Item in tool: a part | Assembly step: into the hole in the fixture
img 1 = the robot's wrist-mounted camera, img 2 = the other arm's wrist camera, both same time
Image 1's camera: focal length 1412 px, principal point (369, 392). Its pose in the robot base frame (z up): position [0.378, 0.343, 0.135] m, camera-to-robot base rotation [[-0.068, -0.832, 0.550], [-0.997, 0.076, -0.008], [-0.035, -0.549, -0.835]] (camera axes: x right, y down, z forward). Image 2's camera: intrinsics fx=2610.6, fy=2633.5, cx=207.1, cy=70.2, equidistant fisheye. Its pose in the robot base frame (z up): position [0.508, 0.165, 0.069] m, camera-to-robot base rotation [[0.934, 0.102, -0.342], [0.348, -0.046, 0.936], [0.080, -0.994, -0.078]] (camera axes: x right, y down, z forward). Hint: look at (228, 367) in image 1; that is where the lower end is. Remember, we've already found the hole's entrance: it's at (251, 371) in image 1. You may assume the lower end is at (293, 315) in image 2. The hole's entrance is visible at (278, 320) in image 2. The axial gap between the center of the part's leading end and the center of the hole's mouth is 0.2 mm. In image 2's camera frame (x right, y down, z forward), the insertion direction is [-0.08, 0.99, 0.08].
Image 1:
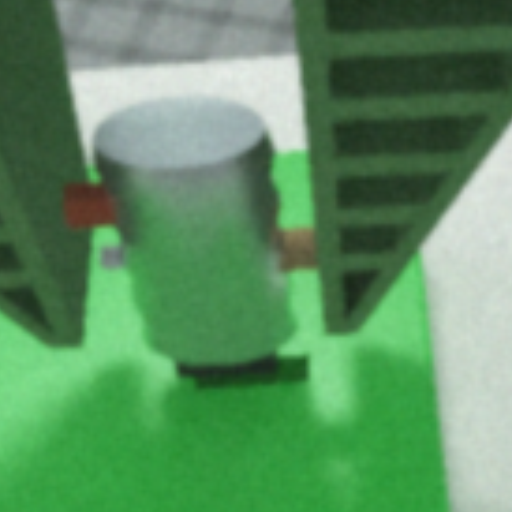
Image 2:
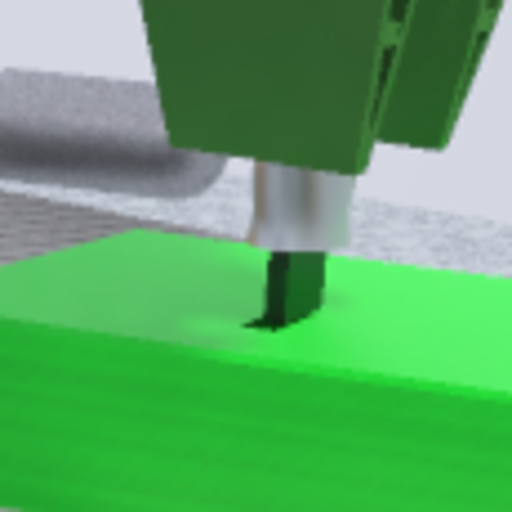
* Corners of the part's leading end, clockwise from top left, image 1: (180, 362), (276, 357), (277, 372), (179, 378)
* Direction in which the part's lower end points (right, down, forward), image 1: [0.03, 0.55, 0.83]
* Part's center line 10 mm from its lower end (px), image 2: (304, 186)
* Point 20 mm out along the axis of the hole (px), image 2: (300, 57)
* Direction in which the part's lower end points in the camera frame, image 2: [-0.08, 0.99, 0.08]
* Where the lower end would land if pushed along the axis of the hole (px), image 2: (292, 317)
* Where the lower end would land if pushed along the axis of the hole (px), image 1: (228, 368)

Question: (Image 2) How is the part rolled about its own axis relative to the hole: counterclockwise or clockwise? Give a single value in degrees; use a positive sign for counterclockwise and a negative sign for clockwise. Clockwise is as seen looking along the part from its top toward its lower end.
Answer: -1.3

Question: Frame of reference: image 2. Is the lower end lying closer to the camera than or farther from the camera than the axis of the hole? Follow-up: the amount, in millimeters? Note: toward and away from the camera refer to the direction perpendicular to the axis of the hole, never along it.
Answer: Farther, 1.7 mm

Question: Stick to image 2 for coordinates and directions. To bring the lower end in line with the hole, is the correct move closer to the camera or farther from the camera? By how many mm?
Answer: Closer, 1.7 mm
